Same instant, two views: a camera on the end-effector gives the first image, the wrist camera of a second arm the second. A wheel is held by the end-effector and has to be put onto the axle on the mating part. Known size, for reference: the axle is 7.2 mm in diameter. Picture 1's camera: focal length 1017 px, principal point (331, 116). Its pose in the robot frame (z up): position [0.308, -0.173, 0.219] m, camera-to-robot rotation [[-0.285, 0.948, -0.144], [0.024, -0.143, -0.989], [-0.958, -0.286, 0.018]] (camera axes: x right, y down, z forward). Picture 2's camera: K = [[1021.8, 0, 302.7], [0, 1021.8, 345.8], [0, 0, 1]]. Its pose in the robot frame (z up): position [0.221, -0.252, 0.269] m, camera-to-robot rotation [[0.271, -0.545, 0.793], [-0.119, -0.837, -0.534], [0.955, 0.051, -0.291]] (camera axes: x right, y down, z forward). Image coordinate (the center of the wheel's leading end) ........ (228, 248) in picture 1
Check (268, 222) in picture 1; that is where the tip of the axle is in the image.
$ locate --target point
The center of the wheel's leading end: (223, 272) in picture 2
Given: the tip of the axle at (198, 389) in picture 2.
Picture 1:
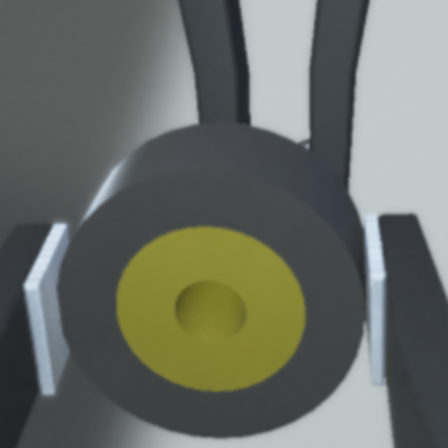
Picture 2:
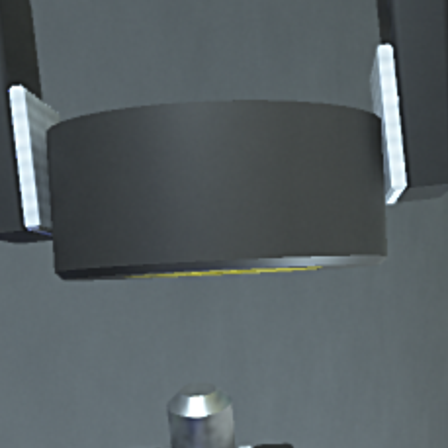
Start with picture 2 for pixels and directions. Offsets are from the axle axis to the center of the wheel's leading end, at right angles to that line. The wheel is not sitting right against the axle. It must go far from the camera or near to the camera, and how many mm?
Near to the camera, by 1.0 mm.
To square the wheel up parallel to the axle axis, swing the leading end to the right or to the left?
Right
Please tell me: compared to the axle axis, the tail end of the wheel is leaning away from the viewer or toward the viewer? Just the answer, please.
Away
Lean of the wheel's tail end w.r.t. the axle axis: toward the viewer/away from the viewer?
Away
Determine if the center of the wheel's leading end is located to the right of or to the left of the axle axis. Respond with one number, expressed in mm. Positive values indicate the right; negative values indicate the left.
3.8
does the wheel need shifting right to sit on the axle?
no
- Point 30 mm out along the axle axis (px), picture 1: (238, 263)
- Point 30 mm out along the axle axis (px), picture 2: (172, 113)
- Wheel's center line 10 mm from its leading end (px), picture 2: (218, 178)
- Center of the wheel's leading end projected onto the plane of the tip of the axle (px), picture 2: (232, 382)
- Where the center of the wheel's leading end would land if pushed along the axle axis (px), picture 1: (241, 232)
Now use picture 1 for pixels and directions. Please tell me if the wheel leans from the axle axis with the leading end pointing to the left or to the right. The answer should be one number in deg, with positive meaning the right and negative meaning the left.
0
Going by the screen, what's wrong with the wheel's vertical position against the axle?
It's low
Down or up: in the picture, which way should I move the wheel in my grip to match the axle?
up
